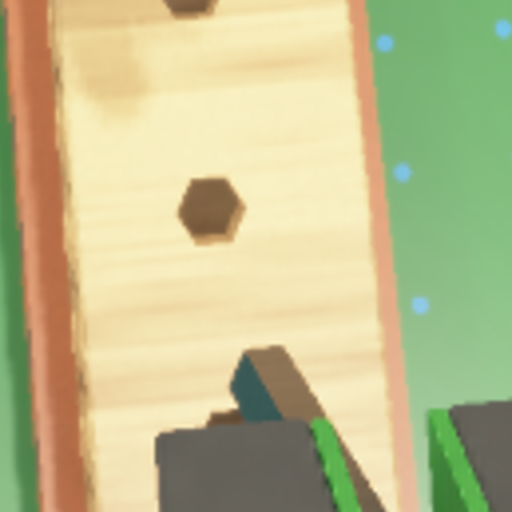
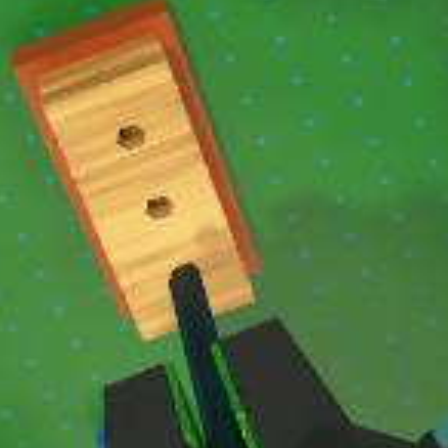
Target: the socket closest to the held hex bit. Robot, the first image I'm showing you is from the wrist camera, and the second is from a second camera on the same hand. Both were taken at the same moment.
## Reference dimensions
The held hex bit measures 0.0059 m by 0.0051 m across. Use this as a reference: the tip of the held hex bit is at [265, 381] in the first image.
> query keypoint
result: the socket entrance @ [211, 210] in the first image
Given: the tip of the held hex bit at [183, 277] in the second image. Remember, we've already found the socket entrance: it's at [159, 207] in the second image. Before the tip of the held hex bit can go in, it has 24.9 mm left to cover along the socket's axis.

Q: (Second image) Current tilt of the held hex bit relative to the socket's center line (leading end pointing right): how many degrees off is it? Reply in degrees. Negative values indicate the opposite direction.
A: +2
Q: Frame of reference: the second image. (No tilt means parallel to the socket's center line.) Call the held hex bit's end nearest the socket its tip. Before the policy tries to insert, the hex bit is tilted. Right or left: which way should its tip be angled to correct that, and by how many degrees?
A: Left, 2 degrees
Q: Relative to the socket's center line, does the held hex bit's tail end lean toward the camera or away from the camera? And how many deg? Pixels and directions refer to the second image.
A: Toward, 5°
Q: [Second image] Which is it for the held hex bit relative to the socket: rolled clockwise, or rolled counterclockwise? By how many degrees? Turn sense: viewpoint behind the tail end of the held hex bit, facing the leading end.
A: 0°
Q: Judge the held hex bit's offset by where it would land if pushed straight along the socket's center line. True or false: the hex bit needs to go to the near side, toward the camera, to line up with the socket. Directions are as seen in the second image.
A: False
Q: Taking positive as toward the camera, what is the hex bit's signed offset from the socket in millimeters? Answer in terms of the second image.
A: +6 mm
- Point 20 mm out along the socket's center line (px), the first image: [254, 270]
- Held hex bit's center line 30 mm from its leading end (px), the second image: [222, 425]
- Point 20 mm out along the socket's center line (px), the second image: [183, 283]
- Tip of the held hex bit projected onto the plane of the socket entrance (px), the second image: [153, 182]
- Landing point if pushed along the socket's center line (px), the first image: [210, 291]
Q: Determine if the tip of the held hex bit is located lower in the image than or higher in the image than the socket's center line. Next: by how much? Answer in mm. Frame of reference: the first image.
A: Lower, 6 mm
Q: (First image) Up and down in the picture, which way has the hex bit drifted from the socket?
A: Down
